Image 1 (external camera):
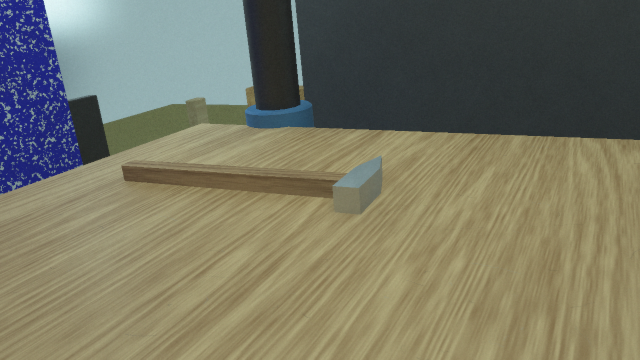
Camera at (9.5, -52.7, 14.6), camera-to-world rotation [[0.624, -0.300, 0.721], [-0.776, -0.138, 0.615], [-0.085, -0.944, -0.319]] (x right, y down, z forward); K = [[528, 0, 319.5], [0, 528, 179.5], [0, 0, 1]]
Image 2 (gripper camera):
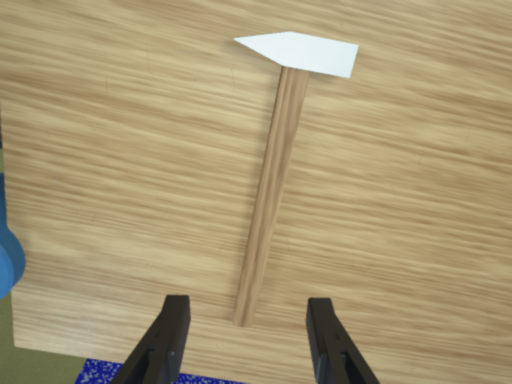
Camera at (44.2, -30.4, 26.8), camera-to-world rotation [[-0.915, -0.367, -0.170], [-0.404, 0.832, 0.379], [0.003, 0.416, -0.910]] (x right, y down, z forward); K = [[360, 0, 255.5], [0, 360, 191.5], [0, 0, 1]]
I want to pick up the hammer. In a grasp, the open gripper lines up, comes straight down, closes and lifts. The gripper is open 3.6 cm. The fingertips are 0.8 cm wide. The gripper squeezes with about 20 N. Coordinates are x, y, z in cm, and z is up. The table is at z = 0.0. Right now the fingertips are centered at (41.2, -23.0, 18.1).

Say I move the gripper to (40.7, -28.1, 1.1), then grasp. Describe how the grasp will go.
It's held firmly, and lifts cleanly.

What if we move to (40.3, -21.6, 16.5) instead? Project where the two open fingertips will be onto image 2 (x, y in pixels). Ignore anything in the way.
(207, 313) and (304, 315)

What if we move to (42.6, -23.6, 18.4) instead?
(149, 289) and (273, 291)

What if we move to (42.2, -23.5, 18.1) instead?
(163, 285) and (283, 287)
